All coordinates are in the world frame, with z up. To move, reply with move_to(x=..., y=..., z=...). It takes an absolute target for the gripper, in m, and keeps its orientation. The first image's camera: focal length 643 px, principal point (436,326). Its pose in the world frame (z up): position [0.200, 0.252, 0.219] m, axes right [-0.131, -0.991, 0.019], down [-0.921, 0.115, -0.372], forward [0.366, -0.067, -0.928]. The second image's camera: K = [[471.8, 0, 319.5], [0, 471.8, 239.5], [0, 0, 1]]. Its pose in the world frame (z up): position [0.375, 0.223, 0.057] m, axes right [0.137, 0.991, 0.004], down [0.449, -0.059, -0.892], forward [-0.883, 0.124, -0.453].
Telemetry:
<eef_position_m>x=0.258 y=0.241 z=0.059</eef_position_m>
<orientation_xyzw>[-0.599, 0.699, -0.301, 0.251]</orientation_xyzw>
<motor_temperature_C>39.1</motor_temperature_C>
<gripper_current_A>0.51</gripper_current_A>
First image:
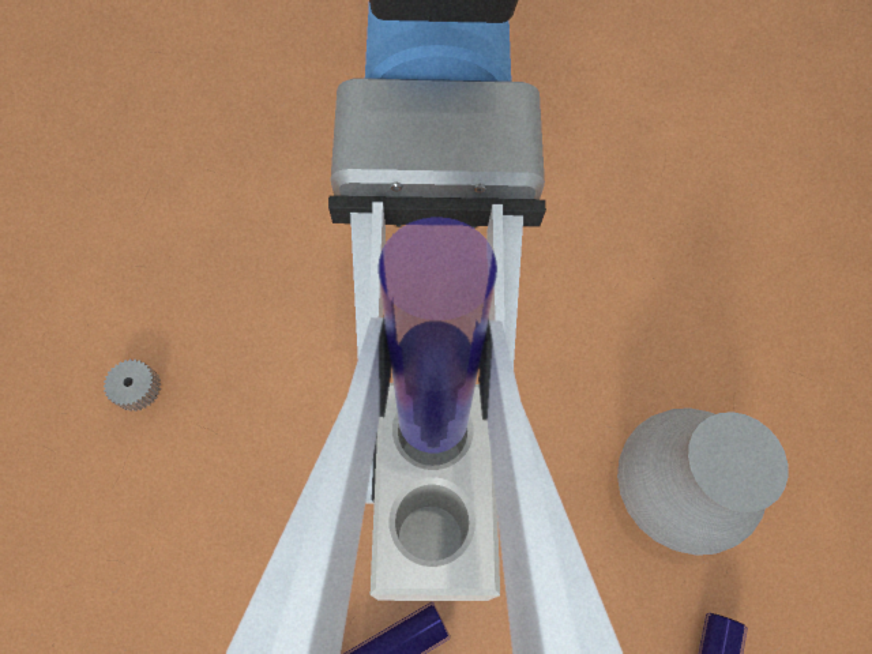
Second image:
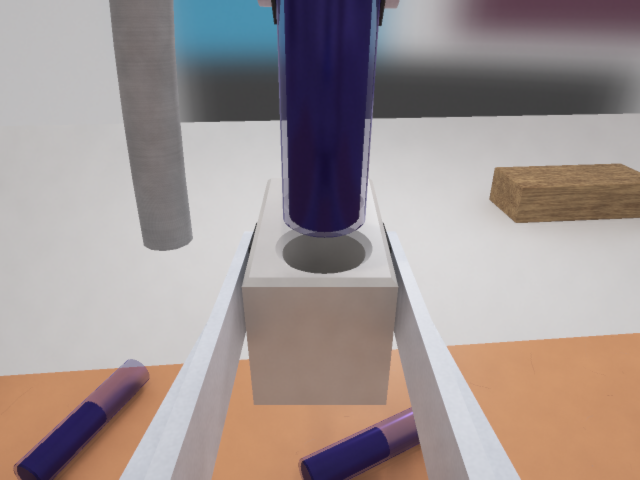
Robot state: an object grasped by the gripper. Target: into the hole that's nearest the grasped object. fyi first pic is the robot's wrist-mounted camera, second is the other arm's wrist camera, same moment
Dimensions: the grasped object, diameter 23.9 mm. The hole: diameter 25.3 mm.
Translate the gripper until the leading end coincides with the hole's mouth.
move_to(x=0.257, y=0.241, z=0.049)

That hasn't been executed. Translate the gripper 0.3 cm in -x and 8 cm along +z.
move_to(x=0.255, y=0.241, z=0.139)
